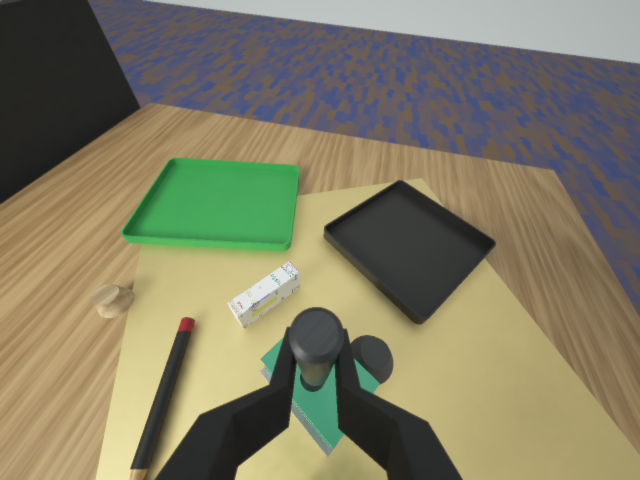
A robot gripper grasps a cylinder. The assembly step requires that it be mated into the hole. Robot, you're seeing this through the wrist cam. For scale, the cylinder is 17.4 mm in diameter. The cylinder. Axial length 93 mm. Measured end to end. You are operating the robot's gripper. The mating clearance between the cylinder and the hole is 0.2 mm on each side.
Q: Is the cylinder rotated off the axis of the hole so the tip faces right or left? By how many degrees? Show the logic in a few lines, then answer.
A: Tip at [315, 369]
50 mm back along its center line: [315, 356]
If it were straight, that would be at [319, 347]
The difference has a component of 3.7 px left
At about 2.2 px/mm, that's 3.7 / 2.2 = 1.7 mm
Its tail end leans asin(1.7 / 50) = 2° that way, so its tip points right
So: 2° right

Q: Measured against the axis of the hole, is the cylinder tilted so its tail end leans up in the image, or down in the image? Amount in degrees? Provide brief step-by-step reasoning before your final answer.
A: Tip at [315, 369]
50 mm back along its center line: [315, 356]
If it were straight, that would be at [319, 347]
The difference has a component of 8.4 px down in the image
At about 2.34 px/mm, that's 8.4 / 2.34 = 3.6 mm
Its tail end leans asin(3.6 / 50) = 4° that way, so its tip points up in the image
So: 4° down

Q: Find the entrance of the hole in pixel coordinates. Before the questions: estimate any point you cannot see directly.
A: [312, 377]

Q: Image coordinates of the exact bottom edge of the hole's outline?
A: [312, 391]

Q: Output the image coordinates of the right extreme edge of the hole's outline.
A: [325, 377]

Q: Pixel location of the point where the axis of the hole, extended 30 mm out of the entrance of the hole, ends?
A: [314, 367]

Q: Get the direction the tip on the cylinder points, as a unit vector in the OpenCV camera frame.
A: [-0.02, 0.55, 0.83]

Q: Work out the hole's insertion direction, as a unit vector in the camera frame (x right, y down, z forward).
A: [-0.05, 0.61, 0.79]

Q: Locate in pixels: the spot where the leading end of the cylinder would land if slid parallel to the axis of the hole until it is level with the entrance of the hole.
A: [314, 376]

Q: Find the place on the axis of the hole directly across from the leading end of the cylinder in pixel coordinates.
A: [314, 369]
